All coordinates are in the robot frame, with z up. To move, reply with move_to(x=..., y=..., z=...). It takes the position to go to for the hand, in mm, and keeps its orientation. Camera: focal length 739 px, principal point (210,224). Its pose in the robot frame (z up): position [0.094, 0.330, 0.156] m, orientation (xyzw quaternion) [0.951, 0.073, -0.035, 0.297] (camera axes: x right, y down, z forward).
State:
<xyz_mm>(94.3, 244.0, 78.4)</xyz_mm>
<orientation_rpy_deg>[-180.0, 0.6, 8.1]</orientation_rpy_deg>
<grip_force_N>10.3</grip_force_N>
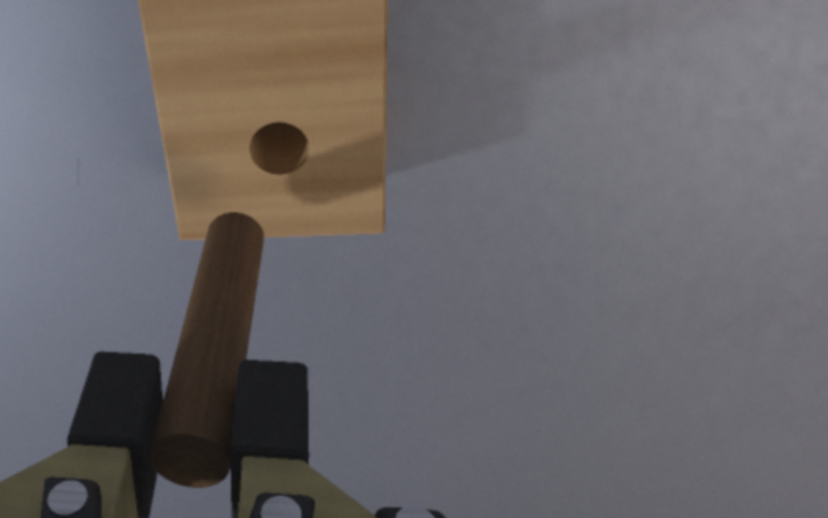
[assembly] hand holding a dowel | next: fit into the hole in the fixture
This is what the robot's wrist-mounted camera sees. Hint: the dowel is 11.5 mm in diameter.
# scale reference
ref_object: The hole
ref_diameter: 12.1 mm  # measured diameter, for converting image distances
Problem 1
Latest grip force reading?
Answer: 10.3 N
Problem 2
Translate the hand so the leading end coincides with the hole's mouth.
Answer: move_to(x=100.2, y=258.7, z=66.8)
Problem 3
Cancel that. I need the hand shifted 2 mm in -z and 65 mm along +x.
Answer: move_to(x=159.3, y=244.0, z=76.4)
